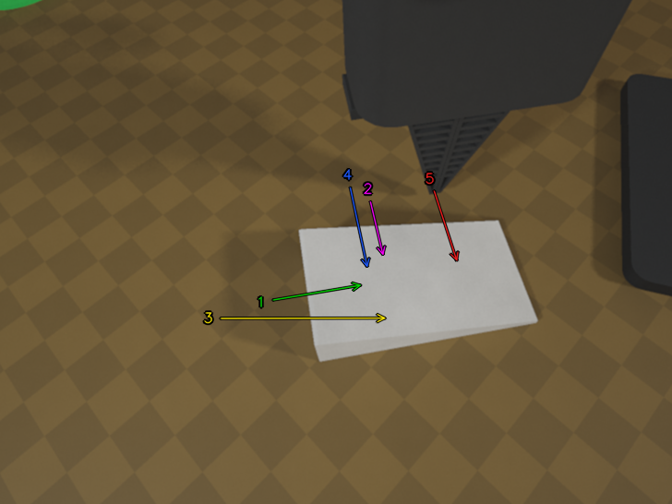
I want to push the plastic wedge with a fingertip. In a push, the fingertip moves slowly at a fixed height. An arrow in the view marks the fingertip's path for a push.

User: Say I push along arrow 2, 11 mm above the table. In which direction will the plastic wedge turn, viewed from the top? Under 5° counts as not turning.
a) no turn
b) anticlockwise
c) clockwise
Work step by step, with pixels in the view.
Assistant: The push goes from [370, 201] to [382, 254].
In the view, it goes mostly down.
The center of mass is at [388, 284].
The push's line passes through the center of mass.
Pushing down, through the center of mass, slides it with almost no turn.
Answer: a
